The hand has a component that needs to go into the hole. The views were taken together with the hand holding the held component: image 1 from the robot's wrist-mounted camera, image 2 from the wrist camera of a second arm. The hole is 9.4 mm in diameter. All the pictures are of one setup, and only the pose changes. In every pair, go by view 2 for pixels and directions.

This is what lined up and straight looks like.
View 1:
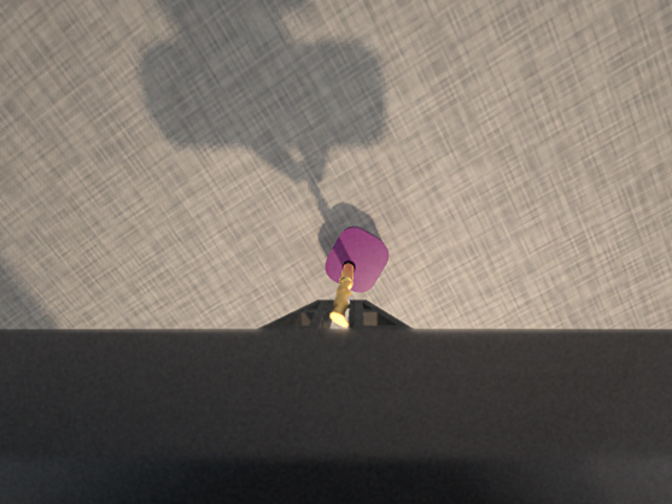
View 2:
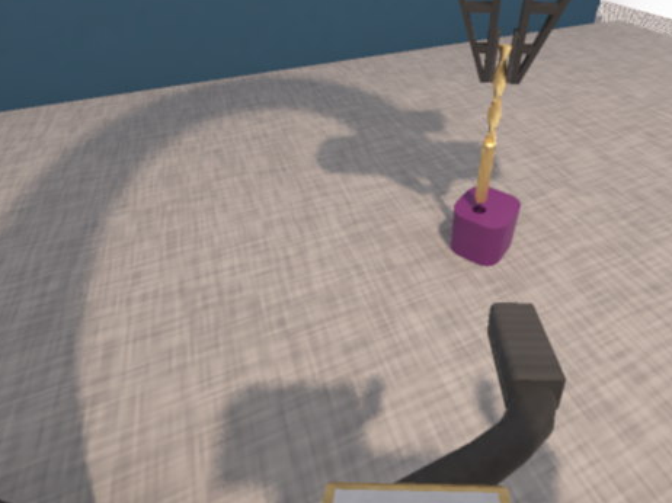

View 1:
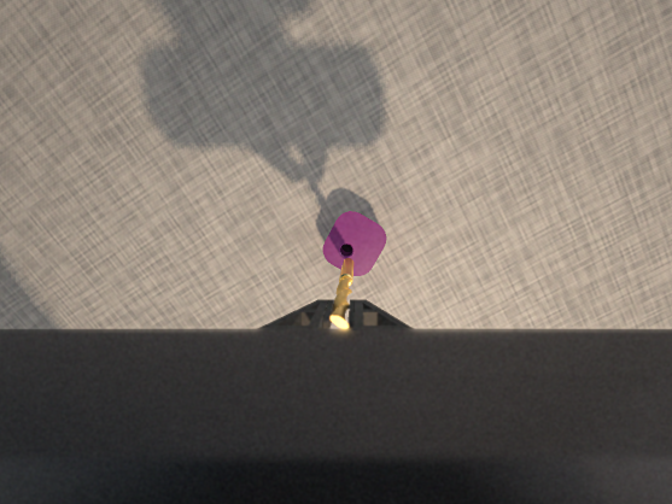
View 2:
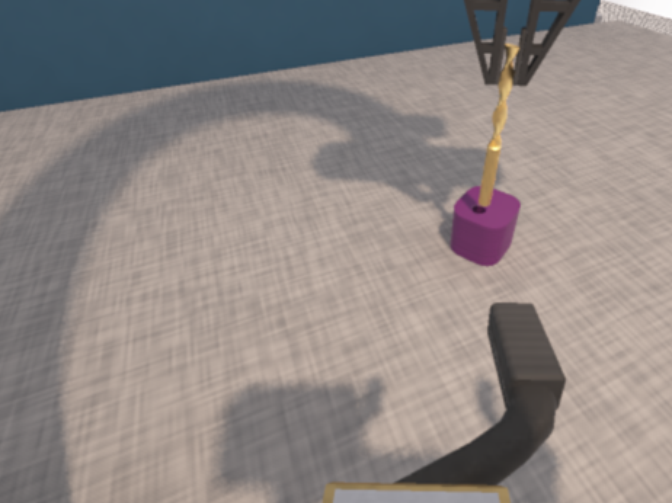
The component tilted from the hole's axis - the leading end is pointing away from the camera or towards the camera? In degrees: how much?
away, 3 degrees

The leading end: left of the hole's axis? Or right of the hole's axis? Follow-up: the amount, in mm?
right, 2.8 mm

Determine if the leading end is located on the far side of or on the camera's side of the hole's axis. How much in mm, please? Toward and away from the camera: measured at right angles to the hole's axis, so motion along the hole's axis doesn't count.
camera's side, 7.4 mm

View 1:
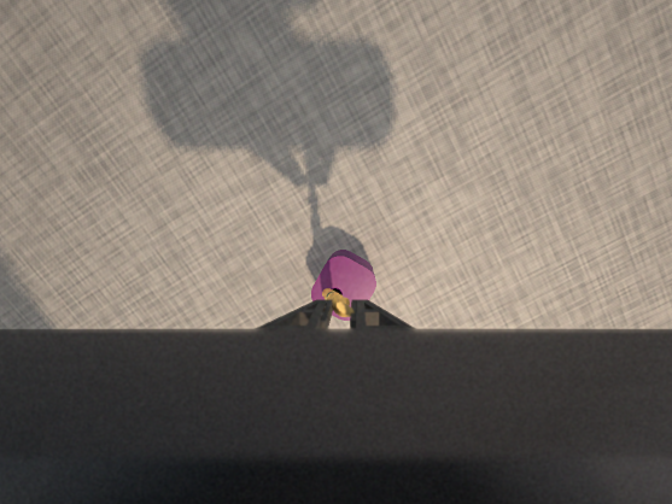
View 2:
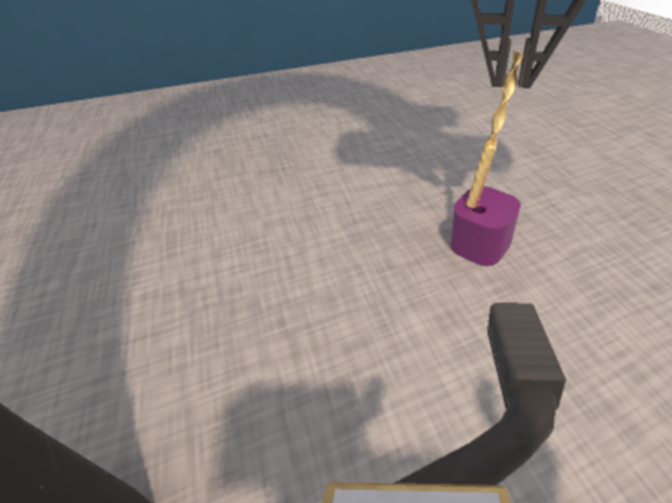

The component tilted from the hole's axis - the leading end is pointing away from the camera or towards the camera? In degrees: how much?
towards, 14 degrees

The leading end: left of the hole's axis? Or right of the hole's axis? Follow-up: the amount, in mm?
left, 5.4 mm

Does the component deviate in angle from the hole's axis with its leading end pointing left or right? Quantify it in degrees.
left, 8 degrees

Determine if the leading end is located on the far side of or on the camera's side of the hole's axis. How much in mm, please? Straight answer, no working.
far side, 0.5 mm

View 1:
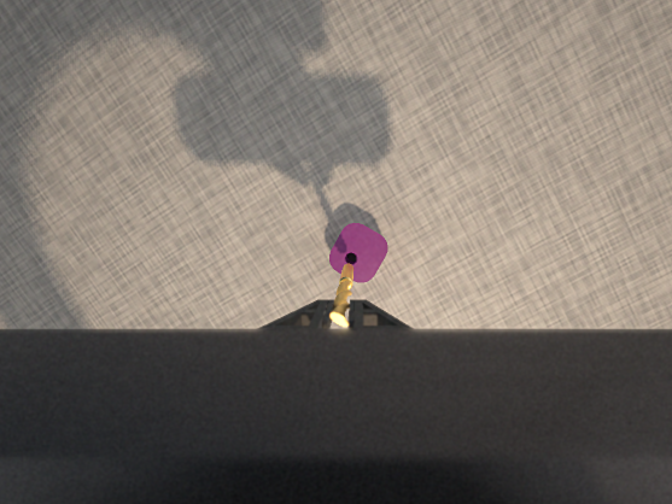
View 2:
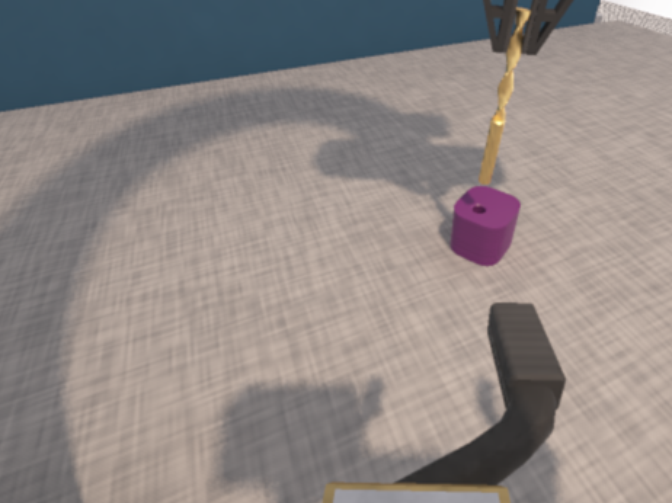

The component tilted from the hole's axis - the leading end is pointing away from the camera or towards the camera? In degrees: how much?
away, 4 degrees

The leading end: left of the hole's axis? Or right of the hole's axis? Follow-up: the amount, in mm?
right, 0.6 mm

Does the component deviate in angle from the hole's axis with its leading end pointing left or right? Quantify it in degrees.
left, 3 degrees

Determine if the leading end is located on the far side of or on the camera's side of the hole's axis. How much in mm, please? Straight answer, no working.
camera's side, 4.9 mm

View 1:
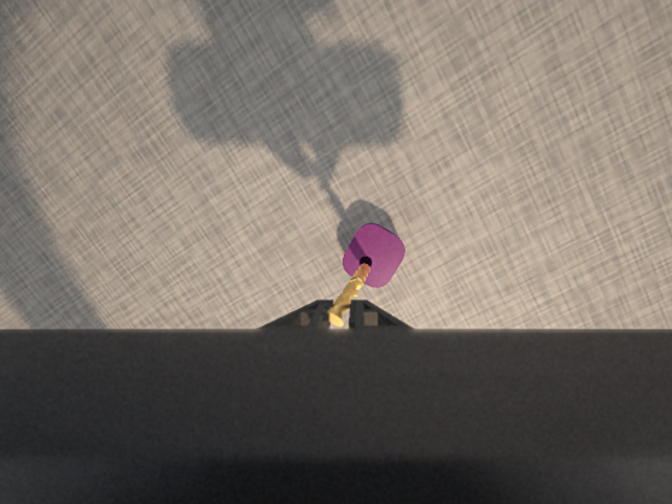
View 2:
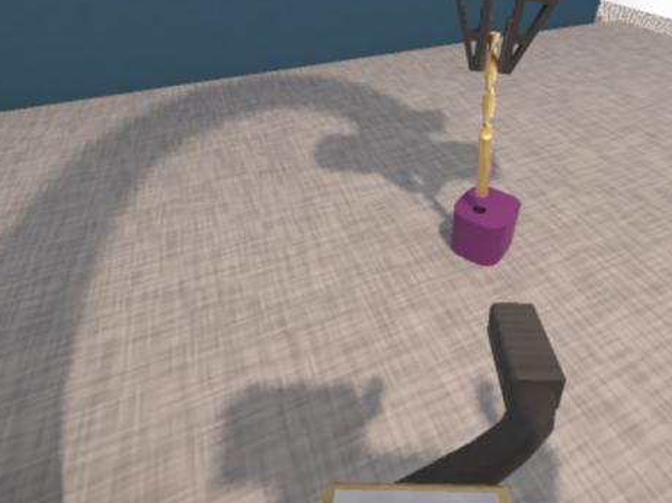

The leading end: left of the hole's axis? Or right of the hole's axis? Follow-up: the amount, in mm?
right, 0.3 mm

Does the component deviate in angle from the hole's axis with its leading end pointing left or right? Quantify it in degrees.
right, 4 degrees

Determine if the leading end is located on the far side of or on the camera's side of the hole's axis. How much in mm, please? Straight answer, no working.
camera's side, 2.2 mm
